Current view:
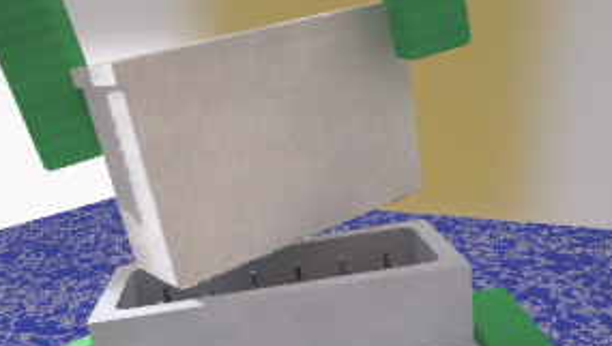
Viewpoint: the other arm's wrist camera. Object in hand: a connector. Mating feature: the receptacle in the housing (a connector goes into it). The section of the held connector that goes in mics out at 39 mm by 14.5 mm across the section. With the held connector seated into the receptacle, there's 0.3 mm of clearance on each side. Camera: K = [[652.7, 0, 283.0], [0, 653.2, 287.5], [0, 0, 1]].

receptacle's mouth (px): [274, 265]
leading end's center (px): [285, 226]
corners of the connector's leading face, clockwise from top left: [134, 266], [360, 179], [427, 188], [181, 292]
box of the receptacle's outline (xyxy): [112, 226, 442, 311]
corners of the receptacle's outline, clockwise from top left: [132, 269], [411, 226], [442, 260], [112, 311]
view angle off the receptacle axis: 70.9°
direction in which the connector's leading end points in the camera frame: [0.19, 0.90, 0.38]
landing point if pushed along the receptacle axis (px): [289, 250]
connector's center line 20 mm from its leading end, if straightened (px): [263, 72]
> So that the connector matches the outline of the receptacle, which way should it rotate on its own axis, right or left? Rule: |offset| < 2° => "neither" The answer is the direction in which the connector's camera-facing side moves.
left
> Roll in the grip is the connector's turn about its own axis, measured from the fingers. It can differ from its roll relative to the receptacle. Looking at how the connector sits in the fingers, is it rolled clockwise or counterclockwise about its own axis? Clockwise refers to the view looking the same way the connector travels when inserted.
counterclockwise
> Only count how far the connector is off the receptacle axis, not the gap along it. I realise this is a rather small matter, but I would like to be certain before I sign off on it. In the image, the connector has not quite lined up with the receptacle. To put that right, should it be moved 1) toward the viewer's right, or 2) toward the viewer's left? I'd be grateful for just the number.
2
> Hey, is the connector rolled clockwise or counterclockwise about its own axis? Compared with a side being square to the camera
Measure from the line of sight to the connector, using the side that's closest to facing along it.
counterclockwise
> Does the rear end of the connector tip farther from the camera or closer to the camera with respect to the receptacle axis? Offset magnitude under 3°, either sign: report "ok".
ok
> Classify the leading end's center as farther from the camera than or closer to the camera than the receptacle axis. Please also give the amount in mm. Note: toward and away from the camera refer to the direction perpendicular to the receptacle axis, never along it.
farther, 5 mm
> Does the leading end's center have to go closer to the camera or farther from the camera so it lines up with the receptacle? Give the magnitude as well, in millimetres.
closer, 5 mm
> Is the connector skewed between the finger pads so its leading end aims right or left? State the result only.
left
